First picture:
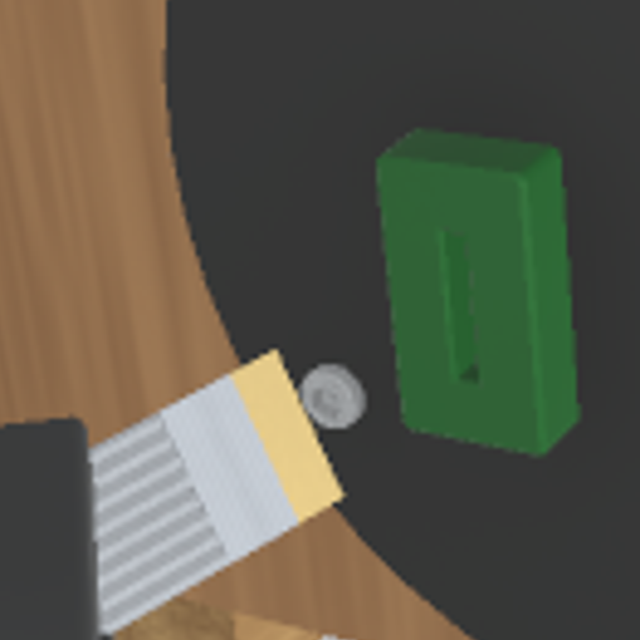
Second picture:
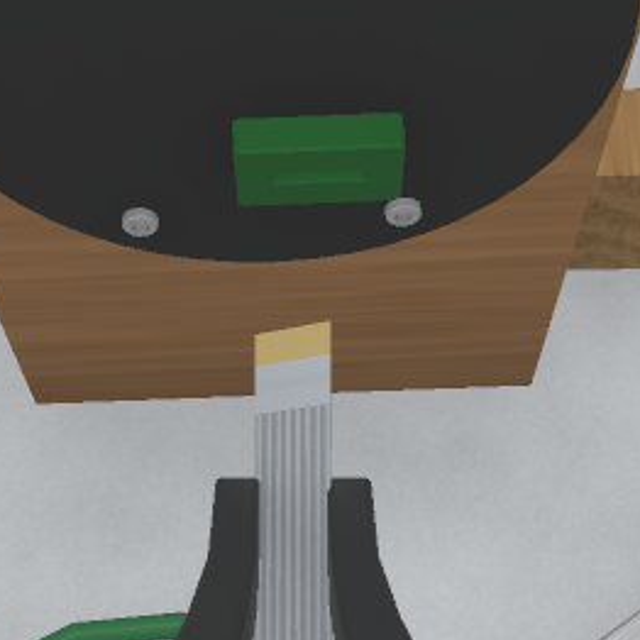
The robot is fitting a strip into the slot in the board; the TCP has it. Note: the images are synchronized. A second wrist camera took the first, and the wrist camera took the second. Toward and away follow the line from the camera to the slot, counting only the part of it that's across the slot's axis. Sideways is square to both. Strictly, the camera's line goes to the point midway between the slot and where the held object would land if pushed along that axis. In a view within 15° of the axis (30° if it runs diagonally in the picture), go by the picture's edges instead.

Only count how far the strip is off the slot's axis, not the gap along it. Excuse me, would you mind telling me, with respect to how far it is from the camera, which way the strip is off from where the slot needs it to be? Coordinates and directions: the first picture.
Too near the camera

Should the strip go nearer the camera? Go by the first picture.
No

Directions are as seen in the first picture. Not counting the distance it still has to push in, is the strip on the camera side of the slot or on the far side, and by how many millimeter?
On the camera side, 5.2 mm.

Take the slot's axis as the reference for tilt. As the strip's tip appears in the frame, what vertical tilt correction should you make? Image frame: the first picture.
Tip tilted up

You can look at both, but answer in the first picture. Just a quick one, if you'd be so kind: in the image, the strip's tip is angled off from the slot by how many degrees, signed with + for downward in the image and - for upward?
+9°

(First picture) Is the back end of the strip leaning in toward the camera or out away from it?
away

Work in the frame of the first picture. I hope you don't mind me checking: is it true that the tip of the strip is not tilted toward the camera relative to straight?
No

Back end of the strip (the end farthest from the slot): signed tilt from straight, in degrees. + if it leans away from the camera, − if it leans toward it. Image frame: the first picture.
7°

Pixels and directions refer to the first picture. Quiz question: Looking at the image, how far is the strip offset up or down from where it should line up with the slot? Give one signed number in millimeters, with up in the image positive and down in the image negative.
+0.8 mm

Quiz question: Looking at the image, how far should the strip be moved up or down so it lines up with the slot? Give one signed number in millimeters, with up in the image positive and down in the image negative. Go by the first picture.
-0.8 mm

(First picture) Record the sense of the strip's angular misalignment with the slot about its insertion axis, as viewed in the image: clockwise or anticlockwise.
anticlockwise

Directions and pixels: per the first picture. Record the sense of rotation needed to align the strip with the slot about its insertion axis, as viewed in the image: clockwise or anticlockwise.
clockwise

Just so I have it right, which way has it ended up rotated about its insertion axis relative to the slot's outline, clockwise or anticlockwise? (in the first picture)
Anticlockwise

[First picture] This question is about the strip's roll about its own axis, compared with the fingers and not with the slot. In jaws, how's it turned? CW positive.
-29°
